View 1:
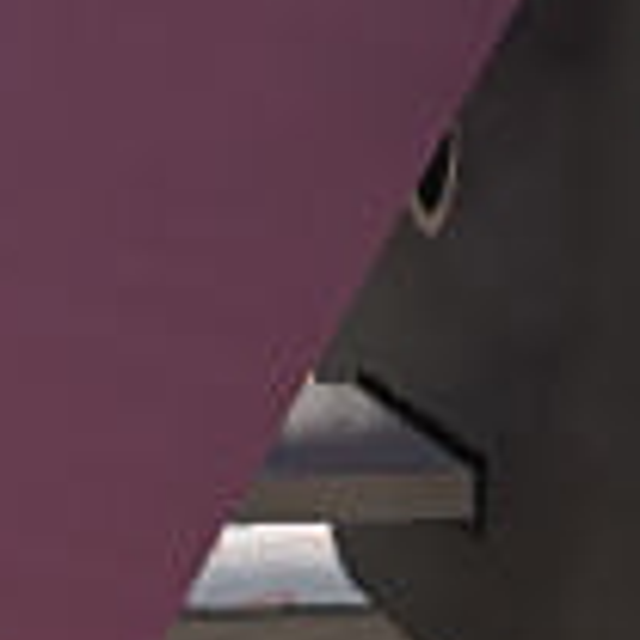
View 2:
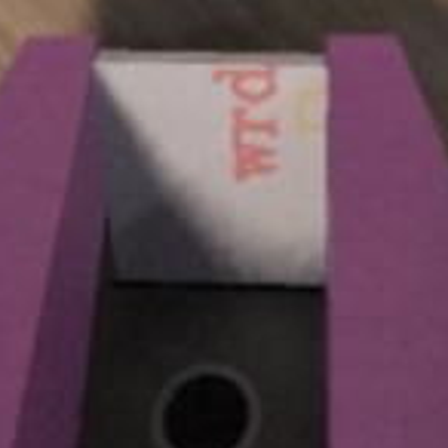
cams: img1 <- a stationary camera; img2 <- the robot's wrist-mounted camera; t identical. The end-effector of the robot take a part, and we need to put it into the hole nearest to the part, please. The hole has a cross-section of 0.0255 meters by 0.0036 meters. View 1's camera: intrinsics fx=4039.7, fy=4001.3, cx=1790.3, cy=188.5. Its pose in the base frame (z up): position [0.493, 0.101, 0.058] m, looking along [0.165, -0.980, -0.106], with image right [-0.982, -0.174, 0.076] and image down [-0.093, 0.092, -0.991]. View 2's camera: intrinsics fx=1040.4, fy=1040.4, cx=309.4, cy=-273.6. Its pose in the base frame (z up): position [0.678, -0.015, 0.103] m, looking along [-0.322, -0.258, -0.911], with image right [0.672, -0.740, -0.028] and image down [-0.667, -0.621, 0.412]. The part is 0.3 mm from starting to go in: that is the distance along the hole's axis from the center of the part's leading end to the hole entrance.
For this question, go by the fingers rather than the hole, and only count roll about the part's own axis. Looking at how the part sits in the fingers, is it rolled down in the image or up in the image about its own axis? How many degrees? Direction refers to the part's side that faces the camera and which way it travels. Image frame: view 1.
2° down
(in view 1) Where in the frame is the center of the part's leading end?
(412, 447)
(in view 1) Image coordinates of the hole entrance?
(417, 450)
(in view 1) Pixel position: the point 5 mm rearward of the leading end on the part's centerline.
(305, 450)
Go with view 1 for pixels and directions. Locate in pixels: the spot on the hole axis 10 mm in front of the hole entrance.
(199, 455)
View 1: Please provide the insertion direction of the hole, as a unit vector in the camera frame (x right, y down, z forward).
[0.85, 0.01, 0.53]
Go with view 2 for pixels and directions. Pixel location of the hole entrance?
(222, 274)
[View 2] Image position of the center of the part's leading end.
(221, 274)
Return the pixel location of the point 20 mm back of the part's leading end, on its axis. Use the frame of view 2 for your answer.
(214, 145)
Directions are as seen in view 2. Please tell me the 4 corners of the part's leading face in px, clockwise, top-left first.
(120, 264), (325, 268), (325, 285), (116, 280)
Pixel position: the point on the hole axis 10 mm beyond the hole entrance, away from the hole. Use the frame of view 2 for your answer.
(220, 212)
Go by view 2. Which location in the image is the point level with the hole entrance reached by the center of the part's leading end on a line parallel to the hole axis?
(221, 276)
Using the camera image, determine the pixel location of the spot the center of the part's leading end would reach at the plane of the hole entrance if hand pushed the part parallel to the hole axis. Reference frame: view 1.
(418, 446)
